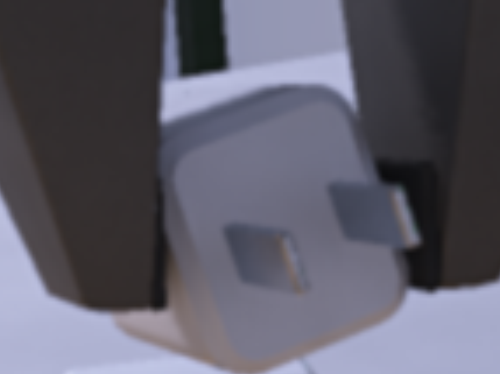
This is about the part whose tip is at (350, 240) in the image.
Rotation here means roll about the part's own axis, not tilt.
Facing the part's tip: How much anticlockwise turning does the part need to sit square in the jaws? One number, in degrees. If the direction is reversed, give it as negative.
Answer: -18
